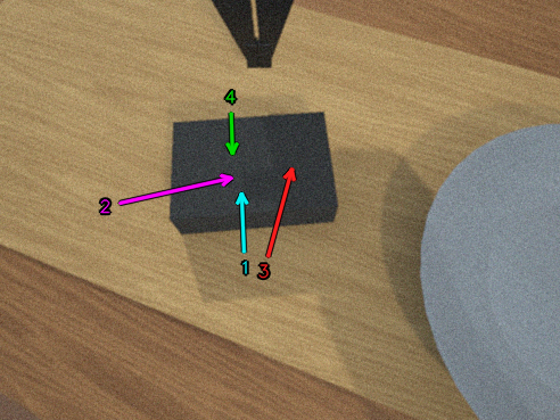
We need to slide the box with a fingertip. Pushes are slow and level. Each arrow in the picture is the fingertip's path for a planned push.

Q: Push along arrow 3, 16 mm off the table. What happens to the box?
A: It slides, and turns counterclockwise by about 25° (seen from above).

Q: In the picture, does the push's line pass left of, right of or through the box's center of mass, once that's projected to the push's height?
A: Right of it

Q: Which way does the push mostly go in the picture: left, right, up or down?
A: up
